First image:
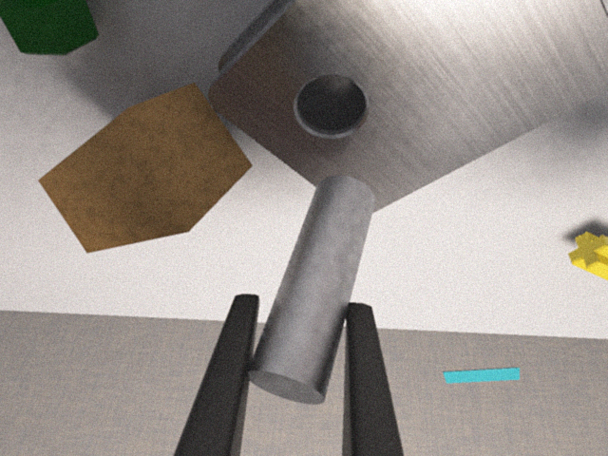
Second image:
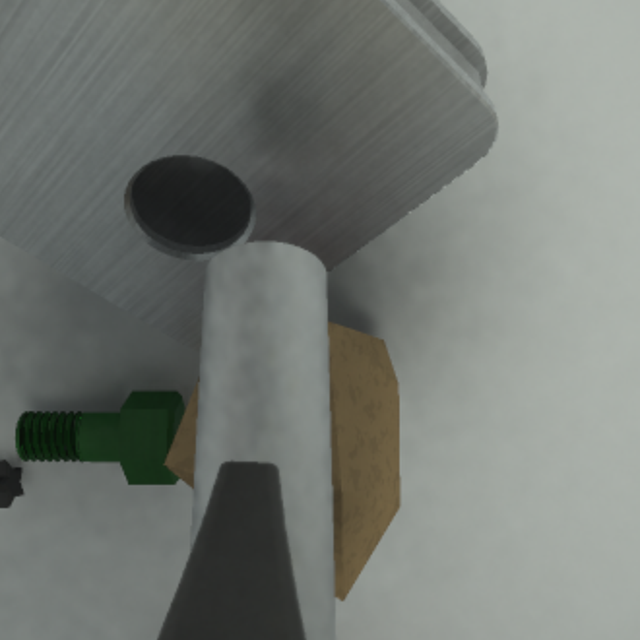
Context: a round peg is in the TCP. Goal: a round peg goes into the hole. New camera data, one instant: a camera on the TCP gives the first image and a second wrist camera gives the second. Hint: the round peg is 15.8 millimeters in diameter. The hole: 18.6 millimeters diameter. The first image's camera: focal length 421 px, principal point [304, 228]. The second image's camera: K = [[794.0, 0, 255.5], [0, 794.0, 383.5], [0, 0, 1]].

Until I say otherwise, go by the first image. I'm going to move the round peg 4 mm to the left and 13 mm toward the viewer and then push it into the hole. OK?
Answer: No. Swing the round peg's back end 12.7° to the right, pivoting on its tip. Then make that move, and guide it straight in.
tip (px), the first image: [345, 197]
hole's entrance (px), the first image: [331, 108]
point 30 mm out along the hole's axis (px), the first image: [327, 191]
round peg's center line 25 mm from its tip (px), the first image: [319, 278]
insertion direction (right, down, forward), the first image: [0.07, -0.78, 0.62]
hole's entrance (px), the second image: [189, 211]
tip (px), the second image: [265, 277]
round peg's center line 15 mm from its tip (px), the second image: [264, 381]
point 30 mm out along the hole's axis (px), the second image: [161, 362]
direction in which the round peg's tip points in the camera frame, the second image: [0.02, -0.90, 0.44]
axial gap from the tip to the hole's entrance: 20 mm
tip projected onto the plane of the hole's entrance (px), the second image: [274, 183]
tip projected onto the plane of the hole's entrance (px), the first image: [345, 147]
